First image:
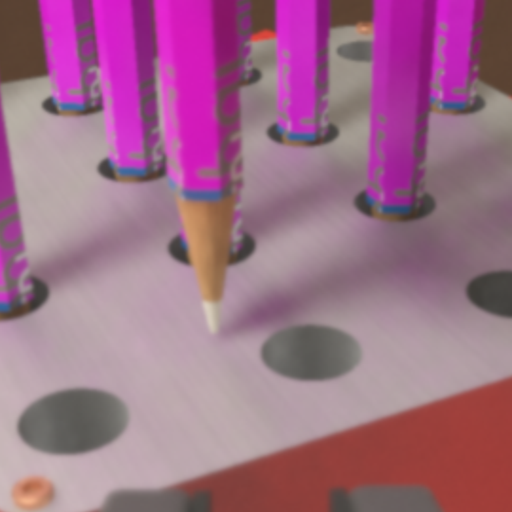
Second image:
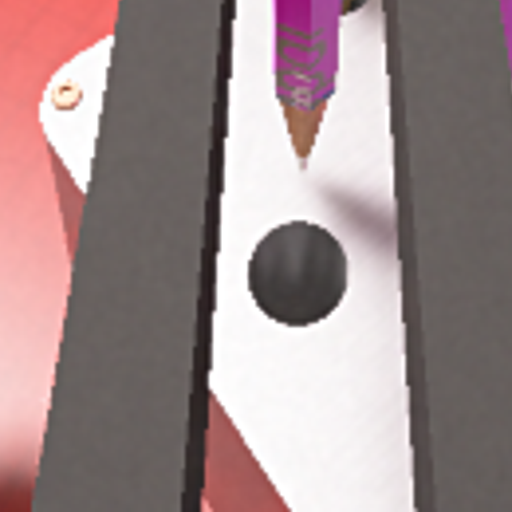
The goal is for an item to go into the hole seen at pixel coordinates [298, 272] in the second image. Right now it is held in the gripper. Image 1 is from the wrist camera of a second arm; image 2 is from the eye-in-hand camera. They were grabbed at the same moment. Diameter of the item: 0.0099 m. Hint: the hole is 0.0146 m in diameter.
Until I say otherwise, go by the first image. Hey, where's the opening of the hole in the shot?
[311, 352]

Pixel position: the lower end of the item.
[214, 331]

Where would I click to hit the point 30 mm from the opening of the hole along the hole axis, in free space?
[313, 155]

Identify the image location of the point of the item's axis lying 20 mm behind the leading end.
[207, 205]

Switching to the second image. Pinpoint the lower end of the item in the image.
[302, 169]

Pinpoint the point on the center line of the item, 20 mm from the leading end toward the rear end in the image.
[303, 91]

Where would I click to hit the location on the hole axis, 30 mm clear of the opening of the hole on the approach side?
[300, 155]

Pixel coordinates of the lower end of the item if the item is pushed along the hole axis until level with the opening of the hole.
[302, 174]

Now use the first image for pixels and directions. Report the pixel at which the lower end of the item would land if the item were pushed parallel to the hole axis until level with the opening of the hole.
[214, 339]

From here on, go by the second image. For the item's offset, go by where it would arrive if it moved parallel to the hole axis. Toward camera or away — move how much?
14.4 mm toward the camera.

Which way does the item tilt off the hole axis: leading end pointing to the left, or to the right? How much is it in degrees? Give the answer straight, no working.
0°

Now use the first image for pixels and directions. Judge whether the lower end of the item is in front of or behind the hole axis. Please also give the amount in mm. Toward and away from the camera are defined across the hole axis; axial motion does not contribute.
3.9 mm behind
